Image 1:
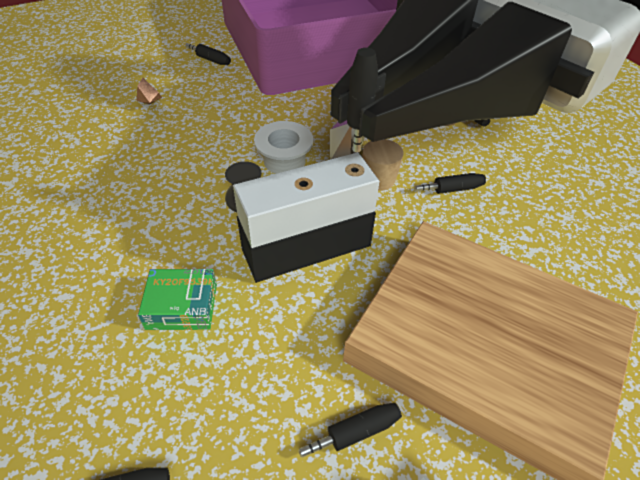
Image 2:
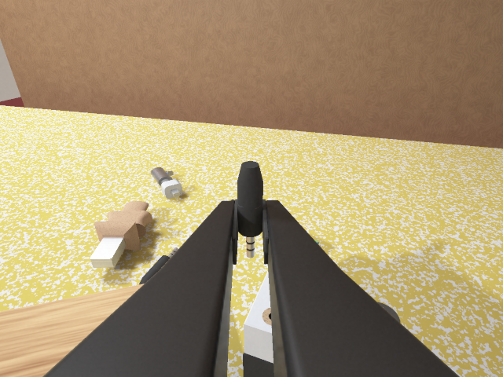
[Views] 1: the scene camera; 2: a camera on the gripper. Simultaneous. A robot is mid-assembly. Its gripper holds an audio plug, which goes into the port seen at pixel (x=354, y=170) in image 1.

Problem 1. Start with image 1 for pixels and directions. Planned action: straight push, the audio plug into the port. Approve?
Not yet. Move the audio plug 15.3 mm to the far side. Then slide it straight in.
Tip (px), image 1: (356, 150)
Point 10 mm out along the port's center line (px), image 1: (356, 153)
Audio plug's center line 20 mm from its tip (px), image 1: (360, 109)
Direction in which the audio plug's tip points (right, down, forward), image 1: [-0.02, 0.65, 0.76]
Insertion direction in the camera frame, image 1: [-0.02, 0.65, 0.76]
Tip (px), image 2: (250, 256)
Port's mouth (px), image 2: (272, 316)
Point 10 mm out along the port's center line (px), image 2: (273, 300)
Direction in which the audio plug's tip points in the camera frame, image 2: [0.00, 0.88, 0.48]
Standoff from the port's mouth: 23.8 mm
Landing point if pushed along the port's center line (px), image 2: (250, 295)
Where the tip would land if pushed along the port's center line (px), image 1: (352, 192)
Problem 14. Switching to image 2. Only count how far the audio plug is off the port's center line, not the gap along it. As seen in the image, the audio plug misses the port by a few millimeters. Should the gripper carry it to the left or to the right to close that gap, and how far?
To the right, 10.4 mm
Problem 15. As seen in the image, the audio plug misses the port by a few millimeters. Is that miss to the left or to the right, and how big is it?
To the left, 10.4 mm
